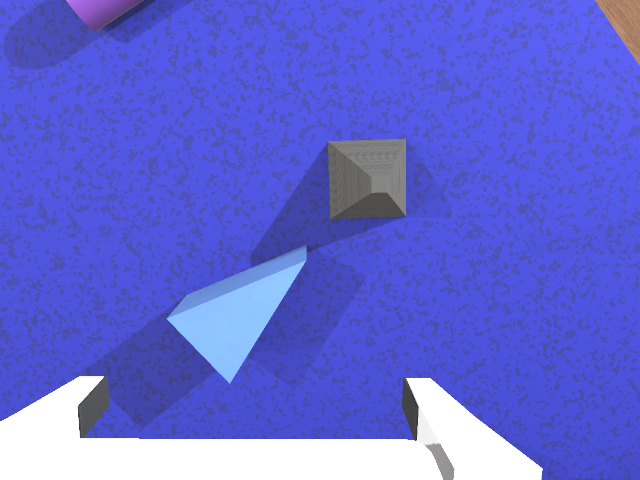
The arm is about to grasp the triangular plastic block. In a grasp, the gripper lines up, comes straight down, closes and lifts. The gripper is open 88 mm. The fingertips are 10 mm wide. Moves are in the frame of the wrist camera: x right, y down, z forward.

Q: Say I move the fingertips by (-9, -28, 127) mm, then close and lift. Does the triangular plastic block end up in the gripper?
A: Yes.
